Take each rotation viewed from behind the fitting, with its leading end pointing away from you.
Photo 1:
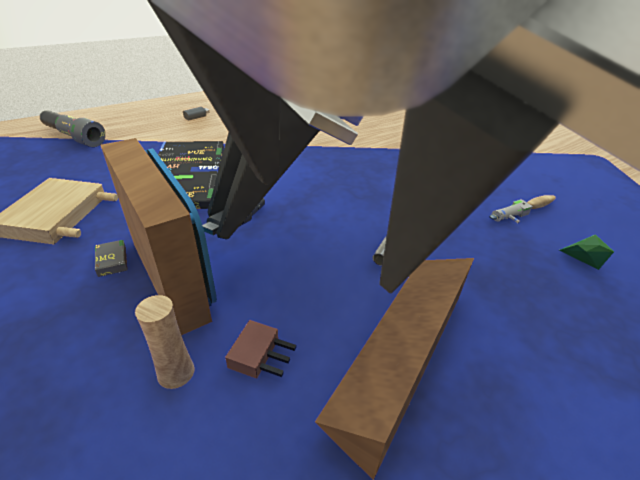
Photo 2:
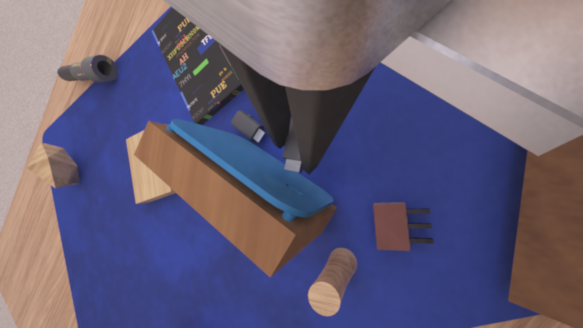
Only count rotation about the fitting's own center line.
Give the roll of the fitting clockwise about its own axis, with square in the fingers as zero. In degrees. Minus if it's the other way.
11.1
